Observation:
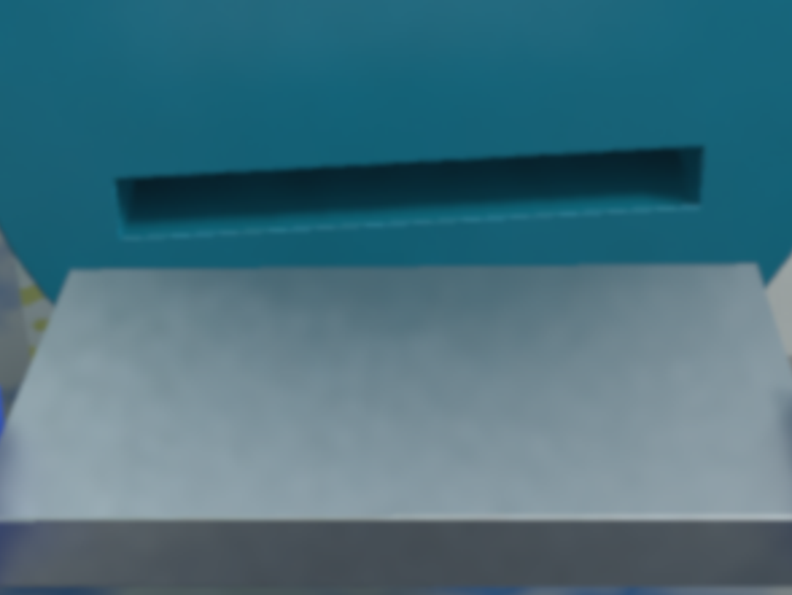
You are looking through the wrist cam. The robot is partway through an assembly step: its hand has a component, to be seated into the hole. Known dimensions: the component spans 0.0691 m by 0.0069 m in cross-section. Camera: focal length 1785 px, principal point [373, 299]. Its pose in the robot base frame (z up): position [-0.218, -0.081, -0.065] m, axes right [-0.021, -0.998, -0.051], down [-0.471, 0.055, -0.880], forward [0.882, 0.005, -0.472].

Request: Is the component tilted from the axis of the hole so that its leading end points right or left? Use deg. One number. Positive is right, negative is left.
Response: +4
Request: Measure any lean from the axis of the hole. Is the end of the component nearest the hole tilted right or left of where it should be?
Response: right
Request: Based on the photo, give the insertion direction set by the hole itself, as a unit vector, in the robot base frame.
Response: [1.00, 0.00, 0.00]
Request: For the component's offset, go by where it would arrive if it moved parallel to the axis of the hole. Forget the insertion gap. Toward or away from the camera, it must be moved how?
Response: Away from the camera
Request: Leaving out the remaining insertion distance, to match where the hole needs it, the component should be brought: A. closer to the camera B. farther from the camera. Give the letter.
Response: B
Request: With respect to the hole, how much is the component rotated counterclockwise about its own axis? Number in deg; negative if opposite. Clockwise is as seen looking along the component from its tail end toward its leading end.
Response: -1
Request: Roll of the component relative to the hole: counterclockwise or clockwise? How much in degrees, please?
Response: Clockwise, 1°
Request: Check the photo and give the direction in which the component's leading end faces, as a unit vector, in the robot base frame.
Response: [1.00, -0.06, -0.01]
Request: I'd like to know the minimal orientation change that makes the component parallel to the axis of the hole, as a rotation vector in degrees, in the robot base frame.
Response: [0, -1, 4]
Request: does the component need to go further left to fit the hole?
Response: no
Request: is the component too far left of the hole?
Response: yes
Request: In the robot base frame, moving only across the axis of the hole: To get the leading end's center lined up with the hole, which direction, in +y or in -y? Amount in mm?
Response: -y, 1.0 mm
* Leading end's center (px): [411, 296]
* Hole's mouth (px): [409, 192]
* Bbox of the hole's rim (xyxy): [113, 146, 703, 238]
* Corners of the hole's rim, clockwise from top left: [113, 179], [703, 146], [700, 206], [121, 238]
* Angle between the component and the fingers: 5°
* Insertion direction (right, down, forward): [-0.02, -0.47, 0.88]
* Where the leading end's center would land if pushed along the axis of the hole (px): [399, 161]
